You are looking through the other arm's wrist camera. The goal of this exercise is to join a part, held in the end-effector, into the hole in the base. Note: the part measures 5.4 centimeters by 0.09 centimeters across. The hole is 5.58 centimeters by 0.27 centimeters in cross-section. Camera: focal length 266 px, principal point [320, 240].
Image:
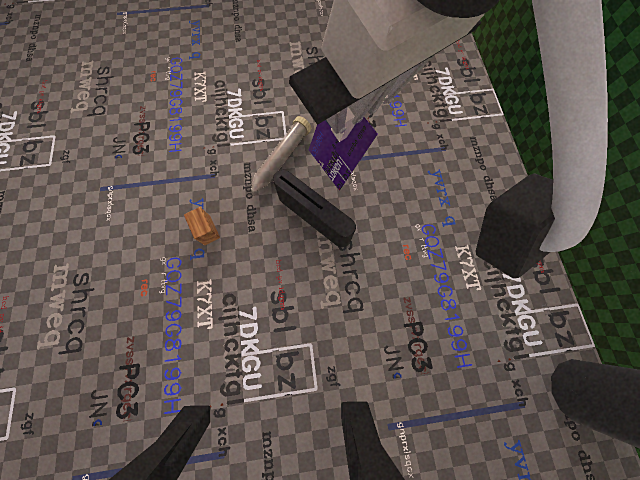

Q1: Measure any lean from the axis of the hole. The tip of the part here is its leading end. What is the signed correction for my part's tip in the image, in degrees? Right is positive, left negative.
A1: 14°
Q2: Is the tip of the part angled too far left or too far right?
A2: Too far left
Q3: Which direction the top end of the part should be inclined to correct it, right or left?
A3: It should be inclined to the left.
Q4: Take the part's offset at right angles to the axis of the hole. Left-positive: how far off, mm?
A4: -24.5 mm
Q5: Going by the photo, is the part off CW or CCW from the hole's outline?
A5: It's off 13° CW.
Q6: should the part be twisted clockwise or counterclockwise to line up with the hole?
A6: counterclockwise
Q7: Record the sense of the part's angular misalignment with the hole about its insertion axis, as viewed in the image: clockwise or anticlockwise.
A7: clockwise
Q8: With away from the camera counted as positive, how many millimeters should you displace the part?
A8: -21.6 mm
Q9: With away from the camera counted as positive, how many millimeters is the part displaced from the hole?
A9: 21.6 mm
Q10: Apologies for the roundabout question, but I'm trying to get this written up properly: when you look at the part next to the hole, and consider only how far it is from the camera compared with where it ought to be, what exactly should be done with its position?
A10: Move it closer to the camera
